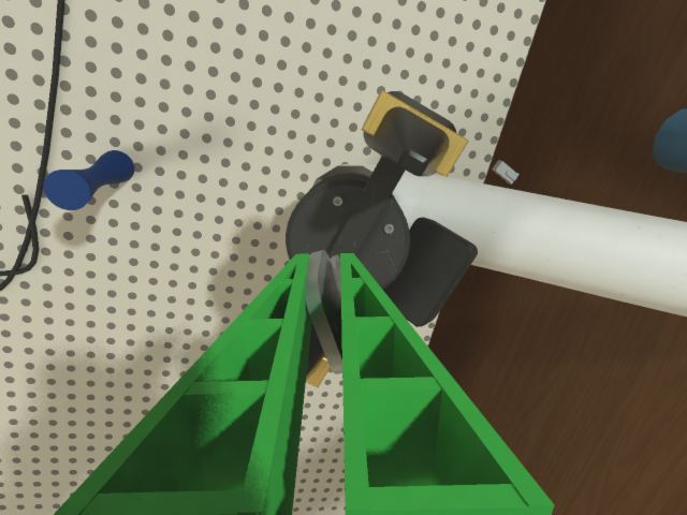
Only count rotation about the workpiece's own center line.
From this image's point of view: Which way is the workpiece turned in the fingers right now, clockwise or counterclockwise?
counterclockwise

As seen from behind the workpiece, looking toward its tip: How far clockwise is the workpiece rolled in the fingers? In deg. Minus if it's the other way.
-16

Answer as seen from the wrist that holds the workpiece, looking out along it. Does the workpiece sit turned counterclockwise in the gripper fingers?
yes

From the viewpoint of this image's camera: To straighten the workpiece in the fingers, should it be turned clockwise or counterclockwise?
clockwise
